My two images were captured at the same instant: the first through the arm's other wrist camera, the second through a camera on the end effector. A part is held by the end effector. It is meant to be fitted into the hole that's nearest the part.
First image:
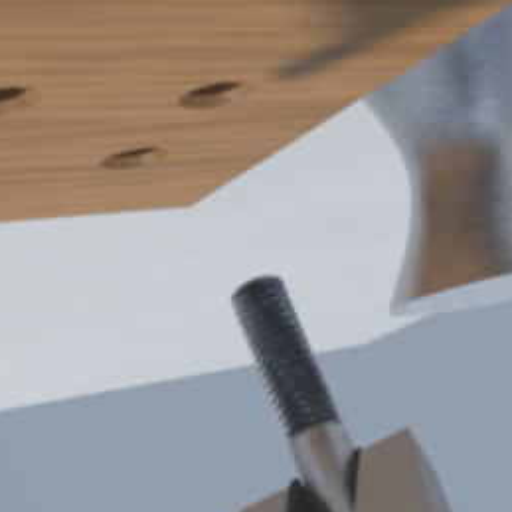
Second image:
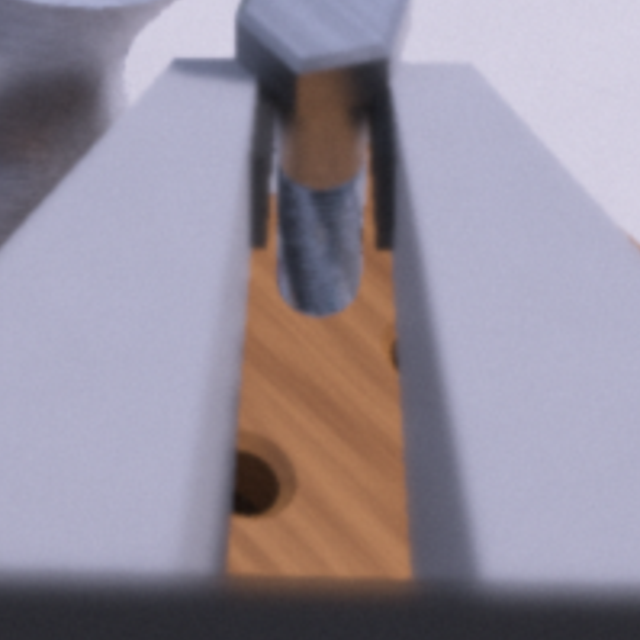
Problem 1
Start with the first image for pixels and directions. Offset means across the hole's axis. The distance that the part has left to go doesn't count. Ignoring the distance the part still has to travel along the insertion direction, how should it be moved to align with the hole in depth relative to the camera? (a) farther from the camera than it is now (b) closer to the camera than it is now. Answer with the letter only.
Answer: b
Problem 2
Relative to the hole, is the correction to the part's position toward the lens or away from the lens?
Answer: Toward the lens
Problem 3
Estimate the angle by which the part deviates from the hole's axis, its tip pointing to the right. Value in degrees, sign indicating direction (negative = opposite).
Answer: -10
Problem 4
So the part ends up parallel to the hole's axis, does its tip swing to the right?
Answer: yes
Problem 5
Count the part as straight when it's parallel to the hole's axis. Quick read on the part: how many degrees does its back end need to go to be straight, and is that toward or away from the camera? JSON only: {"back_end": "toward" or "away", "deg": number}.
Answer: {"back_end": "away", "deg": 18}
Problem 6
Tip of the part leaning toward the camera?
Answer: No
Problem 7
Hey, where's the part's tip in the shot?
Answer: [256, 289]
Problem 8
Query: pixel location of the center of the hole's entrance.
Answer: [217, 95]
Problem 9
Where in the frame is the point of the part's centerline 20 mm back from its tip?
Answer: [308, 416]
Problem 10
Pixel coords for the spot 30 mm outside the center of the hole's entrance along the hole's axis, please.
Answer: [260, 306]
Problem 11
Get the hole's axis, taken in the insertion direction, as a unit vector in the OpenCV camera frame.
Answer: [-0.20, -0.97, 0.10]
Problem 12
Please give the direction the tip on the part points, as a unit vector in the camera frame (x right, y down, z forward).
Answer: [-0.36, -0.84, 0.39]
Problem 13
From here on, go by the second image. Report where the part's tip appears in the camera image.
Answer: [318, 281]
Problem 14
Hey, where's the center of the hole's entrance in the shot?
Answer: [243, 473]
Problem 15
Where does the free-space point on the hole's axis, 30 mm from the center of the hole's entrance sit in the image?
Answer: [322, 269]
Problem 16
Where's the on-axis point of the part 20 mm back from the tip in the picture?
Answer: [320, 168]
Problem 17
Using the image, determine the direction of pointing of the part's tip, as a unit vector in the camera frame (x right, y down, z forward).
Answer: [0.01, 0.63, 0.77]
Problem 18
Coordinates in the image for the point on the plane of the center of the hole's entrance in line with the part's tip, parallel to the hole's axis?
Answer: [246, 467]
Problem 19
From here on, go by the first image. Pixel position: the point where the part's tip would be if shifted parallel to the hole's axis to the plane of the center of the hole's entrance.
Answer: [216, 97]
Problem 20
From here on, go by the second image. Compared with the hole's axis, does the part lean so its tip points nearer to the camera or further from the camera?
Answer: further
